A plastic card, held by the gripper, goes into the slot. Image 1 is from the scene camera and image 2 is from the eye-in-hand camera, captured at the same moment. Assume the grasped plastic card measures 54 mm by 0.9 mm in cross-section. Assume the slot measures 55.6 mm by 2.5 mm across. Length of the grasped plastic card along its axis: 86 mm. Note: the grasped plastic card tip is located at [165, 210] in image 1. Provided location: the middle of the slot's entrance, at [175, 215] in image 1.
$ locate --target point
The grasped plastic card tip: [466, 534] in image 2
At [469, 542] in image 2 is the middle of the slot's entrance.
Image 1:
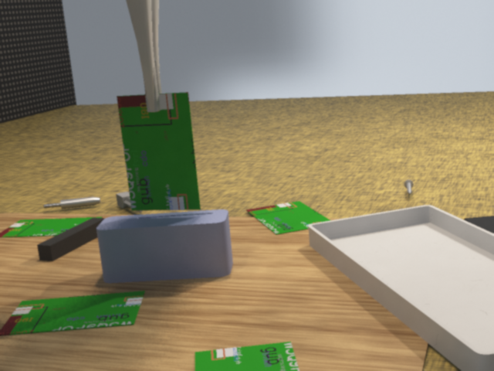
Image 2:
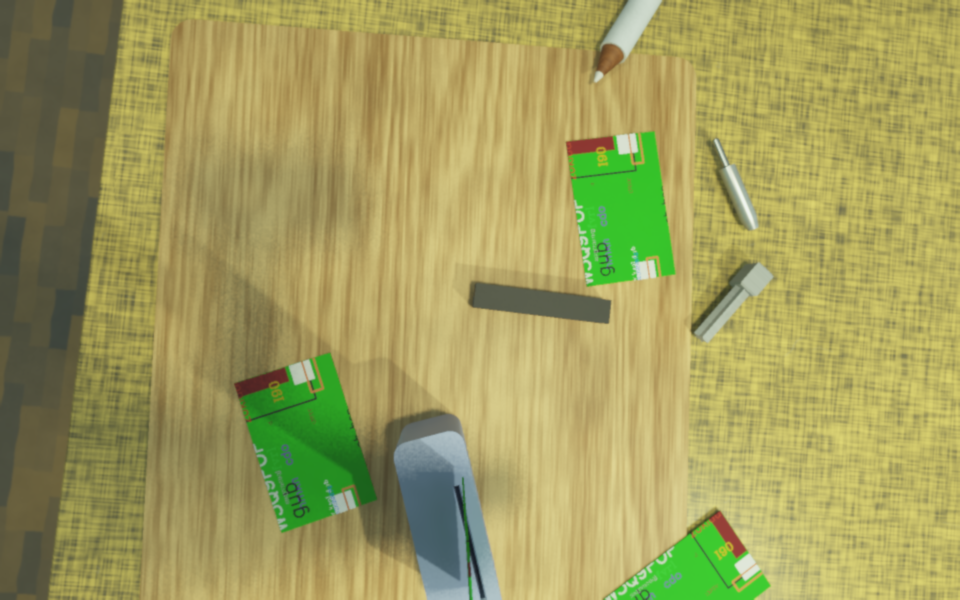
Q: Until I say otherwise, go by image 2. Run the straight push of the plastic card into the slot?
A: No. Turn the plastic card 10° counterclockwise, as seen from its tail end. Shift the plastic card 1.2 mm right and 6.4 mm farther from the camera. Then guide it straight in.
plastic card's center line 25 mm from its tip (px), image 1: [161, 177]
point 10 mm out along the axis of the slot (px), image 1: [173, 202]
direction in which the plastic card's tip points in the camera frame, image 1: [0.08, 0.96, 0.25]
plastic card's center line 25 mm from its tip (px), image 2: [468, 561]
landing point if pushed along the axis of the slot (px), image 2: [465, 529]
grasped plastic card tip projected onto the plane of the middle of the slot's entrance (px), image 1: [166, 216]
